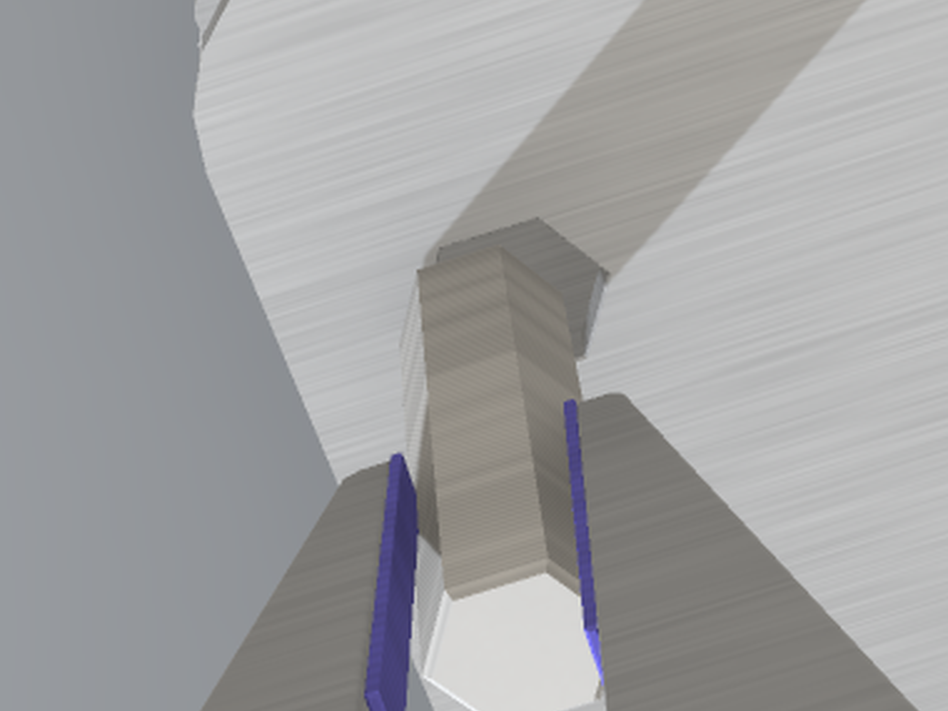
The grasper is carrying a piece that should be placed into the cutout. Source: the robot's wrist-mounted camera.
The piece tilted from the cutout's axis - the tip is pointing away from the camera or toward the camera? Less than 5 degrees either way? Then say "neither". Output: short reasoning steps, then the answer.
If it were straight, the piece would be seen about 33° from end-on
It's seen about 31° from end-on
Its back end leans 33 - 31 = 2° toward the camera, so its tip points away from the camera
So: neither
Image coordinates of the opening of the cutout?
(514, 304)
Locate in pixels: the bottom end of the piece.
(479, 314)
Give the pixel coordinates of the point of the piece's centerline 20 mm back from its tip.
(499, 460)
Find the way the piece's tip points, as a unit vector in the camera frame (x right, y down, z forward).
[-0.08, -0.39, 0.92]
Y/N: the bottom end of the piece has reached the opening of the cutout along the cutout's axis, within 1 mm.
Yes
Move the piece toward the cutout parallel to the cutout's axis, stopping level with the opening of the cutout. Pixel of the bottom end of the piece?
(479, 311)
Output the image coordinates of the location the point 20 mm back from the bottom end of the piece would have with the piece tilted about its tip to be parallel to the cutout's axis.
(502, 469)
